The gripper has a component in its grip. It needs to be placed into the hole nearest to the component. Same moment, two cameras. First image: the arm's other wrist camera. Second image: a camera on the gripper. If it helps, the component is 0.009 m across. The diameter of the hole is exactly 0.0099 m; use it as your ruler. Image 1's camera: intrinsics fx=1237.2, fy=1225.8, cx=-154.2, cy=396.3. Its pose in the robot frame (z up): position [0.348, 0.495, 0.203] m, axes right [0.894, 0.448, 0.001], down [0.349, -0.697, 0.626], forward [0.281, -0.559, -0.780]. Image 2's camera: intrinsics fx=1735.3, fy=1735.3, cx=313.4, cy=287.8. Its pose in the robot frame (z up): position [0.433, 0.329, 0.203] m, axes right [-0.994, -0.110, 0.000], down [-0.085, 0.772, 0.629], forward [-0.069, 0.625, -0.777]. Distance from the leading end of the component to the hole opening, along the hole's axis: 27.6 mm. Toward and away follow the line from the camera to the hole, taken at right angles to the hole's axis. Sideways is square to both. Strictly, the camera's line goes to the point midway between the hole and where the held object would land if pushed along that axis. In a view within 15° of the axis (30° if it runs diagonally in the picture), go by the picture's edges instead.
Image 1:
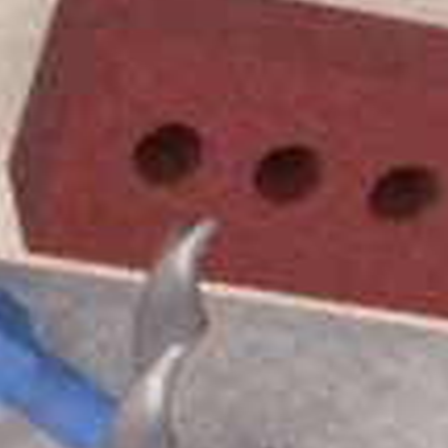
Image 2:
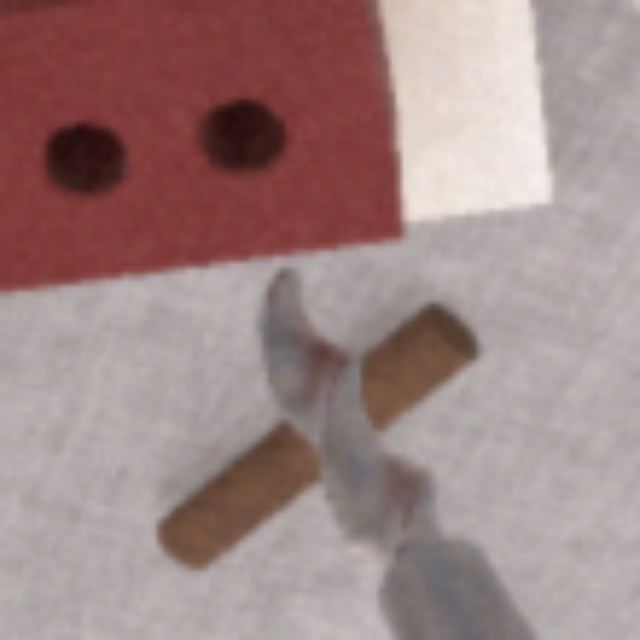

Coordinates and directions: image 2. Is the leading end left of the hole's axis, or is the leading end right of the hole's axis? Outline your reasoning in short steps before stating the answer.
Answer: Leading end at x=279, y=306, hole at x=243, y=139
Gap along the axis ≈ 27.6 mm
Pushed straight in, it lands at x=282, y=152
Its miss has a component of 40.0 px right
Scale that way ≈ 8.79 px/mm
Offset = 40.0 / 8.79 = 4.6 mm
Answer: Right
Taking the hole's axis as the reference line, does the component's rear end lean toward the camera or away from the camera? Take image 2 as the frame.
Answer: Toward
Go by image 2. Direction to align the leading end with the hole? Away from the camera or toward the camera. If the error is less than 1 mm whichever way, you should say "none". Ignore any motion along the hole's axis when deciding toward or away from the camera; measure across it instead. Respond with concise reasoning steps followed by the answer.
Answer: Image 2: leading end at x=279, y=306, hole at x=243, y=139
Image 1: leading end at x=189, y=235, hole at x=168, y=156
Let g be the gap along the axis, d the offset away from image 2's camera, and s the offset to the right in image 2
s ≈ 4.6 mm
In image 2 it looks 16.7 mm out along the axis: 0.56 g + 0.83 d - 0.02 s = 16.7
In image 1 it looks 10.3 mm out along the axis: 0.51 g - 0.53 d - 0.68 s = 10.3
Solving: g = 27.8 mm, d = 1.5 mm
Answer: Toward
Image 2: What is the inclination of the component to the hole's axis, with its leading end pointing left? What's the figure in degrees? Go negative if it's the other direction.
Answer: 13
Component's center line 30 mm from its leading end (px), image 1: x=152, y=399
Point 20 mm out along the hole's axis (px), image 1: x=199, y=226
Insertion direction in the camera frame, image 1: [0.00, -0.63, 0.78]
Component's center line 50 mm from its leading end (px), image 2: x=426, y=571
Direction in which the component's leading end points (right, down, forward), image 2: [-0.24, -0.39, 0.89]
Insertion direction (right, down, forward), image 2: [0.00, -0.63, 0.78]
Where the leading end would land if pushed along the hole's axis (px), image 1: x=147, y=136
